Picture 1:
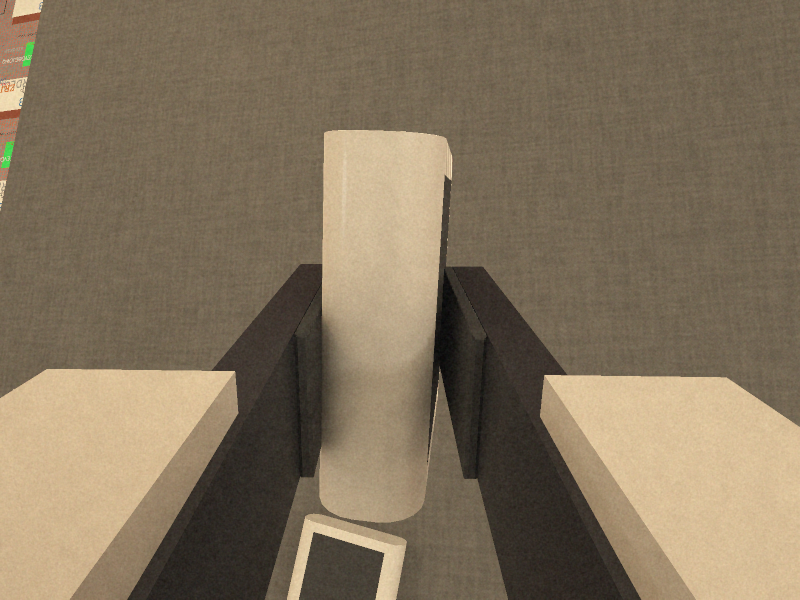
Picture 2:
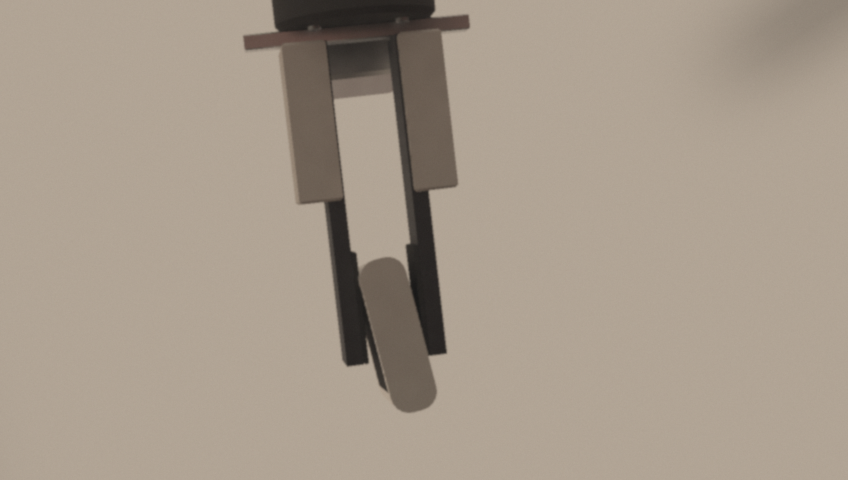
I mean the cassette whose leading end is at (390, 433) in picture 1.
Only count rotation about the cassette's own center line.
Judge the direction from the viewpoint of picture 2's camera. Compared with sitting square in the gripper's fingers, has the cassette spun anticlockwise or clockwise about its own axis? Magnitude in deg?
Anticlockwise, 7.8 degrees
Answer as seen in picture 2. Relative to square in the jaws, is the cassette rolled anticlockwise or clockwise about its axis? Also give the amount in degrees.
Anticlockwise, 7.8 degrees
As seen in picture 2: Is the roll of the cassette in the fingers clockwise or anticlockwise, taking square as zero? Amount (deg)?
Anticlockwise, 7.8 degrees
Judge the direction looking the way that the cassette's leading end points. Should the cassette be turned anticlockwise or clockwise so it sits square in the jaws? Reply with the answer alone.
Anticlockwise
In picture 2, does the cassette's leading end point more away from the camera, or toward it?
Toward
